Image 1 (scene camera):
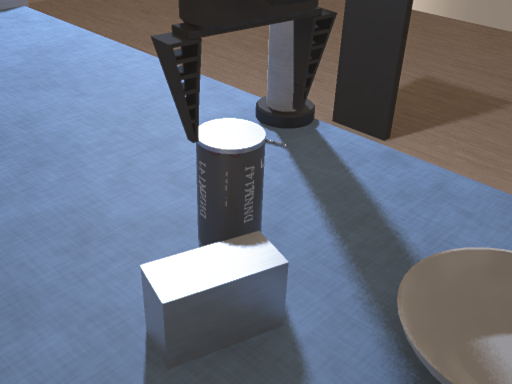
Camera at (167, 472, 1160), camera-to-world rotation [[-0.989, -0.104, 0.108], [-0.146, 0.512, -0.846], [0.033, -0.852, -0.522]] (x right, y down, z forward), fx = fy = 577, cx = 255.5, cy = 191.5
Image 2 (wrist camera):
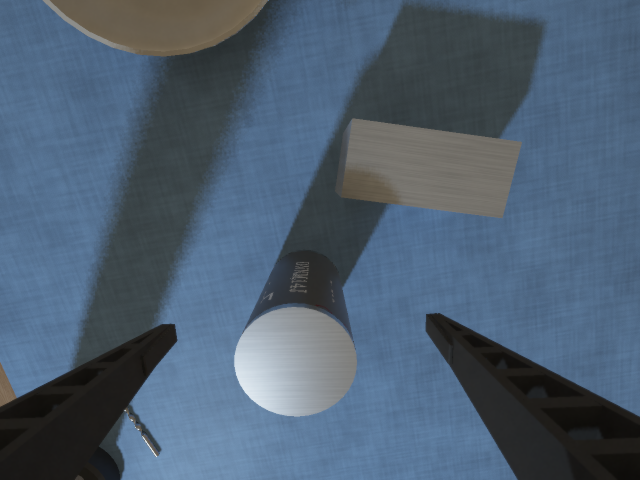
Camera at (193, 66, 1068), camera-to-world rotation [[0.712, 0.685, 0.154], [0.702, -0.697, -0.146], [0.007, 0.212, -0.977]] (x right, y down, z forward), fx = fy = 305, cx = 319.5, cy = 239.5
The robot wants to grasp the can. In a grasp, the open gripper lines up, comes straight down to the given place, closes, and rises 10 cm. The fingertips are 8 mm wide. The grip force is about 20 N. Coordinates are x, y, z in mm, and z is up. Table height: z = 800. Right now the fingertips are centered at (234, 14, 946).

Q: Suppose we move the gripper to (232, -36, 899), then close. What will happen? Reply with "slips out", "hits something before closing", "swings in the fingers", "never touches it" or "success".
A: hits something before closing

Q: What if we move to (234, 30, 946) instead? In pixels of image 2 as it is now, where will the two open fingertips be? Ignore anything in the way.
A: (200, 308) and (453, 297)

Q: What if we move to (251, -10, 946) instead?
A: (171, 389) and (409, 379)

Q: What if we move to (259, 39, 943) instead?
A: (257, 328) and (501, 318)

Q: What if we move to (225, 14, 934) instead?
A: (173, 306) and (403, 297)

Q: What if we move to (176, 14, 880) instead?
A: (151, 218) and (327, 211)

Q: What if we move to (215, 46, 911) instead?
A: (216, 234) and (424, 226)

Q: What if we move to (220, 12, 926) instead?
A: (168, 296) and (389, 287)
